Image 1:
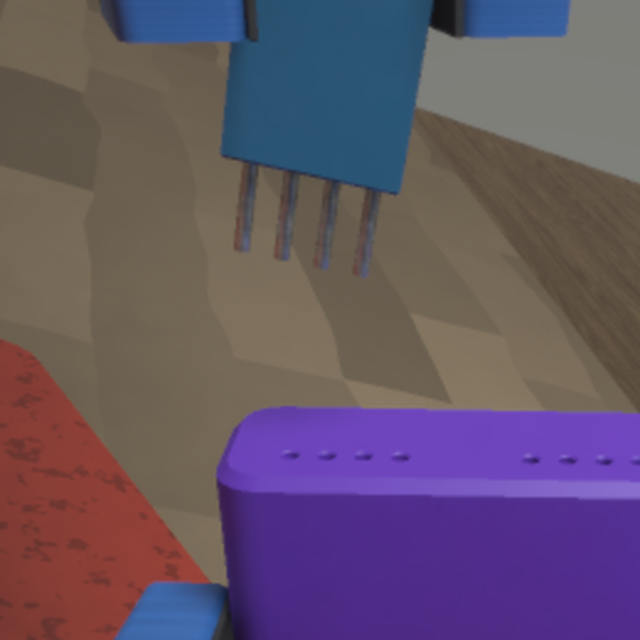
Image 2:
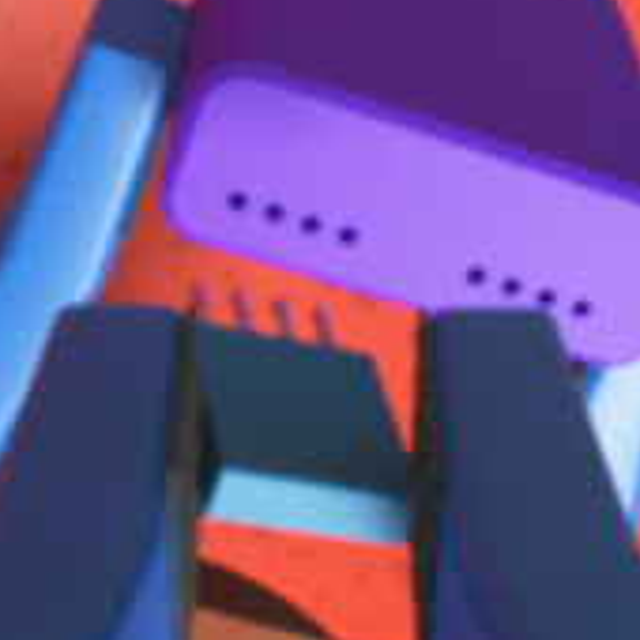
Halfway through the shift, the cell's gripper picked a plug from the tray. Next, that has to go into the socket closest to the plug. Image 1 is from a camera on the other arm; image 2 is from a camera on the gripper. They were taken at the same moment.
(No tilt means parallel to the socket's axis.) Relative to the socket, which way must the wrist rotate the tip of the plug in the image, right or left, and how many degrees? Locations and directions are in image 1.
Right, 11 degrees

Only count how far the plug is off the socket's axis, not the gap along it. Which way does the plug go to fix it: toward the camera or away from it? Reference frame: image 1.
Toward the camera, 2 mm.

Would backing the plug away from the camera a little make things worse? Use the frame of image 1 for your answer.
Yes

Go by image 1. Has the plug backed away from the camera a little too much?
Yes

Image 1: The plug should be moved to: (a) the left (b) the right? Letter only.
b

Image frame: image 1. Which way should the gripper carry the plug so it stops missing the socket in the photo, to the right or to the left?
It should carry it to the right.
